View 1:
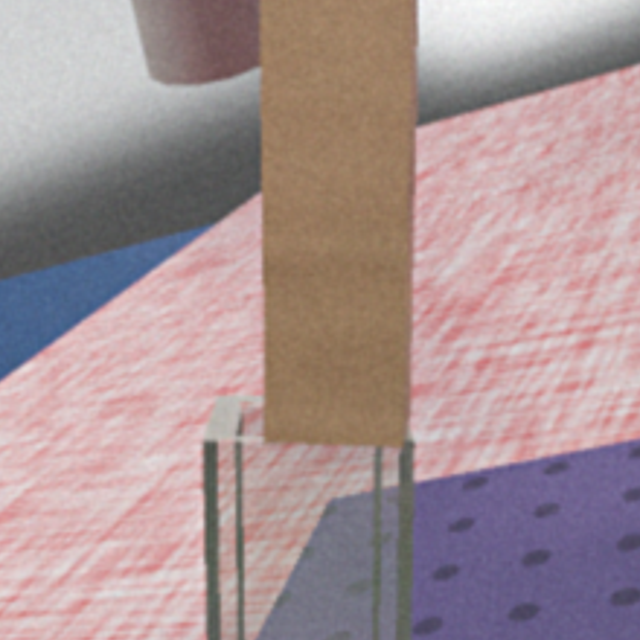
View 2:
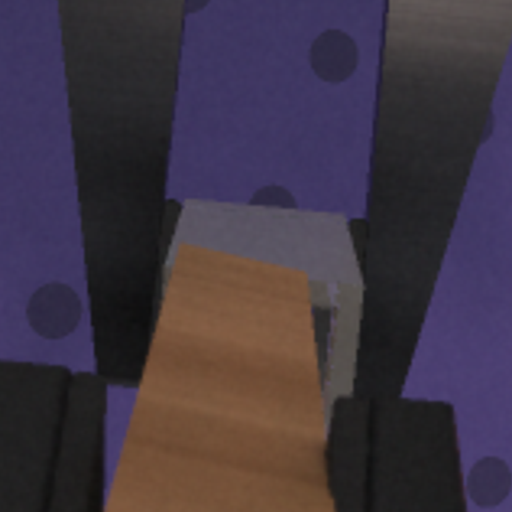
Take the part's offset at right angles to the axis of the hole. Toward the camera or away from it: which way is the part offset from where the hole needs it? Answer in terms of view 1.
Toward

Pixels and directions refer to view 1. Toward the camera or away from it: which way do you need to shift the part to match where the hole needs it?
Away

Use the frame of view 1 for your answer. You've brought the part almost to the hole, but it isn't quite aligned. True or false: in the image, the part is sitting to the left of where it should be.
False

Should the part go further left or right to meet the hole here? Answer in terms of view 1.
left
